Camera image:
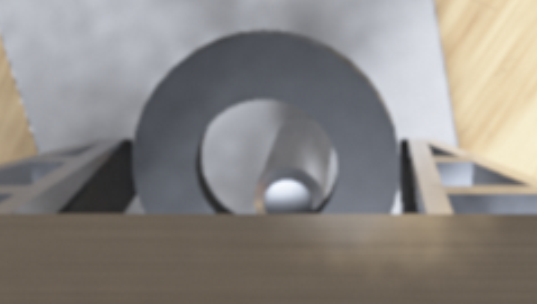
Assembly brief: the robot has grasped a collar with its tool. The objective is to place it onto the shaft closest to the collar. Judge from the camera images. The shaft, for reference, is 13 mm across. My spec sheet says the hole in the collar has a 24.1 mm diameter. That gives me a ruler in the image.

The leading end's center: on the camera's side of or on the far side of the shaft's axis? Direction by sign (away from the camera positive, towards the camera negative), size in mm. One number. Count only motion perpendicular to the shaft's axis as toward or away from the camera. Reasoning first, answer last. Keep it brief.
Leading end at (270, 159), shaft at (287, 204)
Gap along the axis ≈ 1.8 mm
Pushed straight on, it lands at (271, 156)
Its miss has a component of 40.4 px towards the camera
Scale that way ≈ 5.25 px/mm
Offset = 40.4 / 5.25 = 7.7 mm
=> -7.7
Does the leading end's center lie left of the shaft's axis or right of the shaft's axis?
Left
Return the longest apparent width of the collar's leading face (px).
260
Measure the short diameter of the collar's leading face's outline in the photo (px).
245
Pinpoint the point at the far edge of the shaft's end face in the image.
(281, 226)
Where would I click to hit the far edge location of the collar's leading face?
(235, 272)
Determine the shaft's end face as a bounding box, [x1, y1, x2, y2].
[263, 181, 312, 227]
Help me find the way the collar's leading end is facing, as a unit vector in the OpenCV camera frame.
[0.00, -0.31, 0.95]
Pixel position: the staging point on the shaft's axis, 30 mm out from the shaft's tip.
(269, 272)
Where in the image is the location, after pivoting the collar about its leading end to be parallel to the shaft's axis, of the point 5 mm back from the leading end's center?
(266, 168)
